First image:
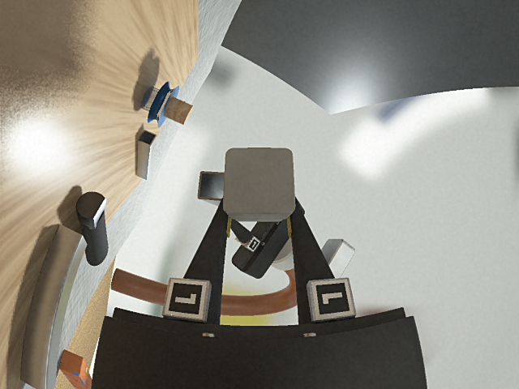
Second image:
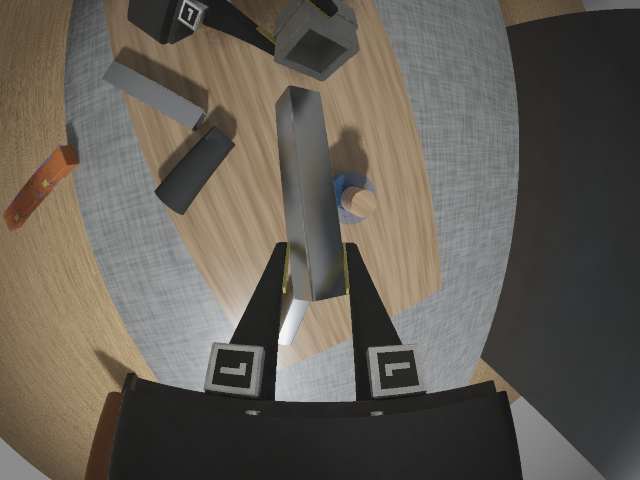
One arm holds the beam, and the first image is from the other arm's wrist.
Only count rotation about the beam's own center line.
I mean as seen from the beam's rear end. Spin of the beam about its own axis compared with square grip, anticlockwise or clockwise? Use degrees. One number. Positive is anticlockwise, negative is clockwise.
-30.6
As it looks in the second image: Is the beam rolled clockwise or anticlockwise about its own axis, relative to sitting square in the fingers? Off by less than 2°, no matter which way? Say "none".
clockwise
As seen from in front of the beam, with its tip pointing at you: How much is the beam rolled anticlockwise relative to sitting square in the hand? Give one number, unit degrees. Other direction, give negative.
30.6
